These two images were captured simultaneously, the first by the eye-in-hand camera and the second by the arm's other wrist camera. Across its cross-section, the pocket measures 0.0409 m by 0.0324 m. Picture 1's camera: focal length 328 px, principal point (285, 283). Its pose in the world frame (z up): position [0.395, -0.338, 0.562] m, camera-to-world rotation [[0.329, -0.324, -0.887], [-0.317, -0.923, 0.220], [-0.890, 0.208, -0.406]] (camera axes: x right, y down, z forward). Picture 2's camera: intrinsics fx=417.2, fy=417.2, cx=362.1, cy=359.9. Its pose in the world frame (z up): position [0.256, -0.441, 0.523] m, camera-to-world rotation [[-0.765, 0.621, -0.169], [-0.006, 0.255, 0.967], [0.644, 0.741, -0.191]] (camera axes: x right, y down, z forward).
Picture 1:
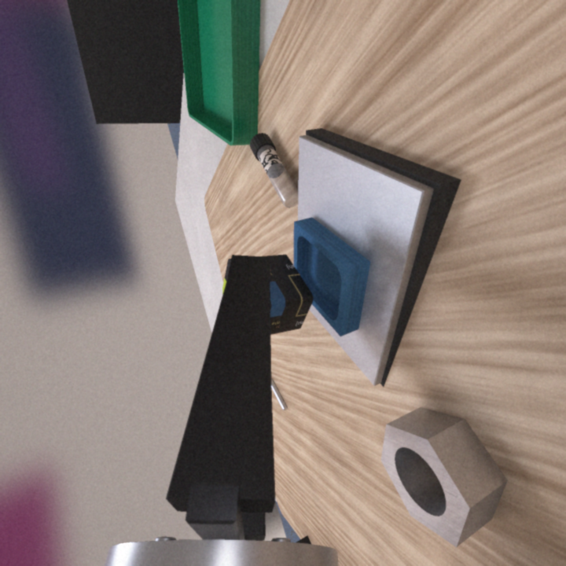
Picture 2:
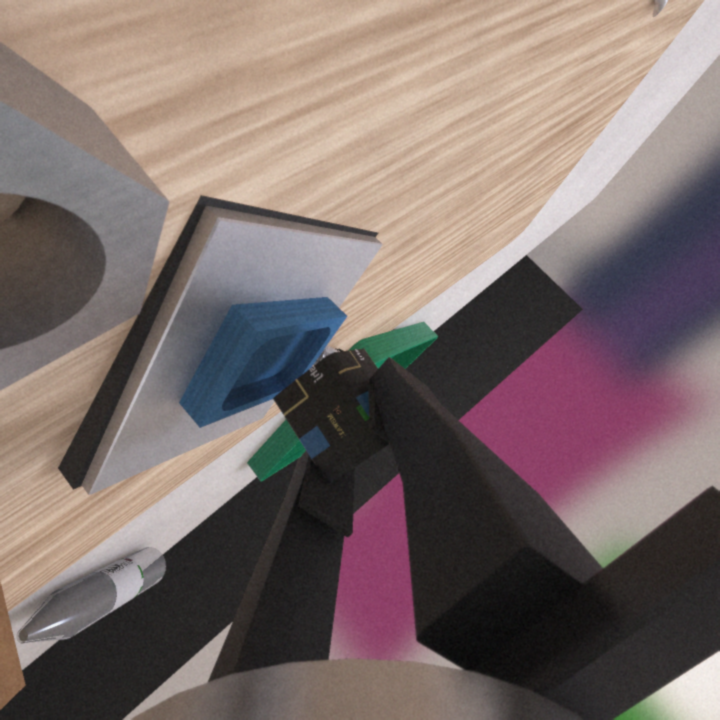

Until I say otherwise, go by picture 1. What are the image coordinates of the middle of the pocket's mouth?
(316, 277)
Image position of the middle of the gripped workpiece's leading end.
(291, 291)
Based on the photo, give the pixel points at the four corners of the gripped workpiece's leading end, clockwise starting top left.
(284, 251), (314, 297), (299, 331), (273, 286)
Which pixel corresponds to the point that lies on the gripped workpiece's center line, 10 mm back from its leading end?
(274, 293)
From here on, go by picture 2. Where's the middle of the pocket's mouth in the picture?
(280, 367)
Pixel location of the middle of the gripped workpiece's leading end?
(322, 372)
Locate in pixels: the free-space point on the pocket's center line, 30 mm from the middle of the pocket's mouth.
(340, 431)
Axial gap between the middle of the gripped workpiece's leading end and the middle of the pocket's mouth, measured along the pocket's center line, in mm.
12 mm
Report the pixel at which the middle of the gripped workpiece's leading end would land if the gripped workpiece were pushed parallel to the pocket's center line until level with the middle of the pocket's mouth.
(299, 348)
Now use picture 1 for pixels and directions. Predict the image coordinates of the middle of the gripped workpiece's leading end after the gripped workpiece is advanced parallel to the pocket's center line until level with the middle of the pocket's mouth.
(311, 284)
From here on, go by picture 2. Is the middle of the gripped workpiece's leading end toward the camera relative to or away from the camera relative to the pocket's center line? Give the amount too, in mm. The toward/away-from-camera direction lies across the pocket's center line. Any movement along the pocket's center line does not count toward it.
Toward, 1 mm
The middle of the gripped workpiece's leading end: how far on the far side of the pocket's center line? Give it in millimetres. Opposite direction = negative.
-1
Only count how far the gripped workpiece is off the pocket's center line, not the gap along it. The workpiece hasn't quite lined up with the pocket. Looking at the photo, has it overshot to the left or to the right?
It has overshot to the right.
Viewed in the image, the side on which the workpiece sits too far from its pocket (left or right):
Right
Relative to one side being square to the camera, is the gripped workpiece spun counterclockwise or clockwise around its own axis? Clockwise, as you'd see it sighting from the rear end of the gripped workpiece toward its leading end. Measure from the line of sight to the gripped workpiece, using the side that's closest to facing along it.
Counterclockwise
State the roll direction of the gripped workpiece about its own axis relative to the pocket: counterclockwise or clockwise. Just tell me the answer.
Clockwise
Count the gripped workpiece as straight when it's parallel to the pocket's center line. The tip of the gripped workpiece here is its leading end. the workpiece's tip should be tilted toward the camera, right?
no
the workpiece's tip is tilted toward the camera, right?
yes
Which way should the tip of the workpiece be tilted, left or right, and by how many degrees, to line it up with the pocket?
Left, 10.0 degrees
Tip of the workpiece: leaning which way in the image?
Right
